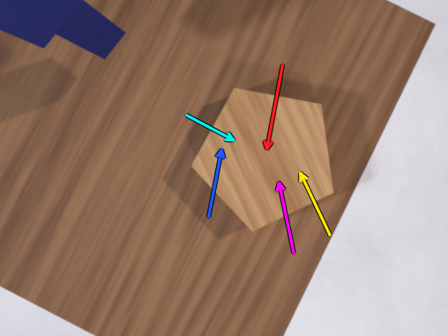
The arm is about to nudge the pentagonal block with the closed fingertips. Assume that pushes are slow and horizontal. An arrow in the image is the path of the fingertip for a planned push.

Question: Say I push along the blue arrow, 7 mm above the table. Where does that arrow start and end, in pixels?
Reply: From [208, 216] to [221, 150]

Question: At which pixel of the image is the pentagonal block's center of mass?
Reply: [266, 155]

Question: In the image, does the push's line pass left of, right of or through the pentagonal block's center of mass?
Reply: Left of it

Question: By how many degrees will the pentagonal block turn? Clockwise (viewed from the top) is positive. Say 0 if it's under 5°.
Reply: 23
